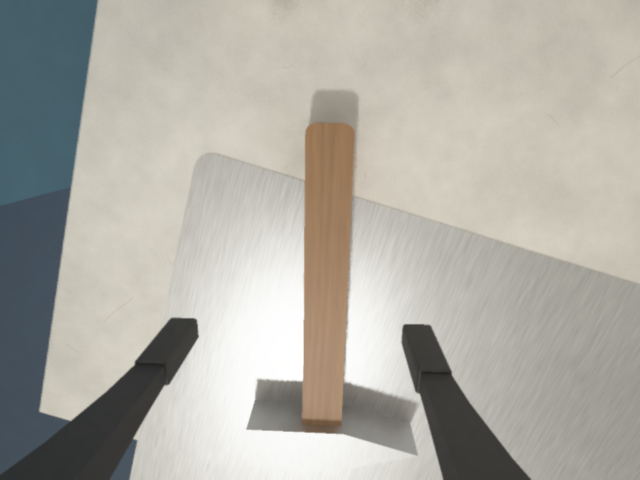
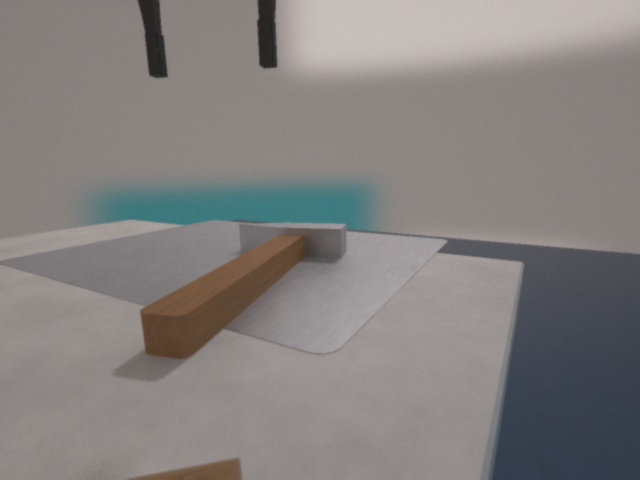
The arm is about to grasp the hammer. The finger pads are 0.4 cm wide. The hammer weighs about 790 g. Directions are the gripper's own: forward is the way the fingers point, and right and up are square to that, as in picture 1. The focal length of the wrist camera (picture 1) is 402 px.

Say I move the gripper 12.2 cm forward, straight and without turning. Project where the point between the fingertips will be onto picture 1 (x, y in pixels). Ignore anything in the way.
(317, 226)

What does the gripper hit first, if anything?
Nothing

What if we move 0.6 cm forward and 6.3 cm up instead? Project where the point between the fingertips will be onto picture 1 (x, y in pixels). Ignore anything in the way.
(299, 113)

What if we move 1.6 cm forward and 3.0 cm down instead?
(303, 381)

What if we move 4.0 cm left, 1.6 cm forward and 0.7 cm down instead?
(188, 323)

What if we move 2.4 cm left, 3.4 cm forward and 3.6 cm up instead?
(240, 193)
